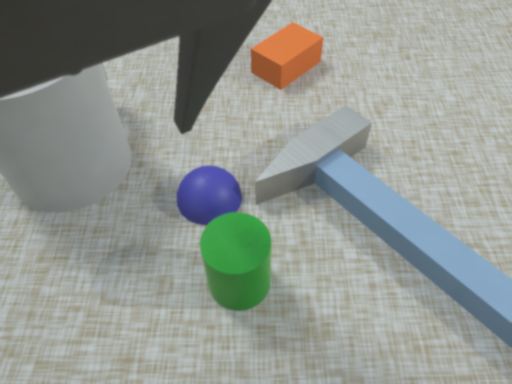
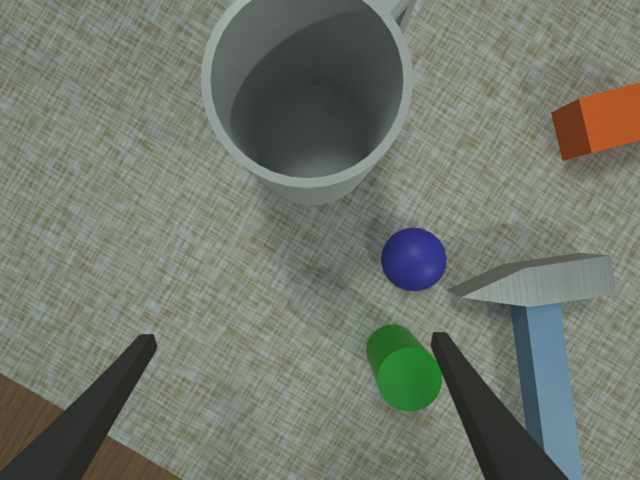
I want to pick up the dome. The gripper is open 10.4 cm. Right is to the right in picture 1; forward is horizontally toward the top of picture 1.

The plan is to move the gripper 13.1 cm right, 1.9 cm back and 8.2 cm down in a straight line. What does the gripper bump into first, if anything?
The hammer
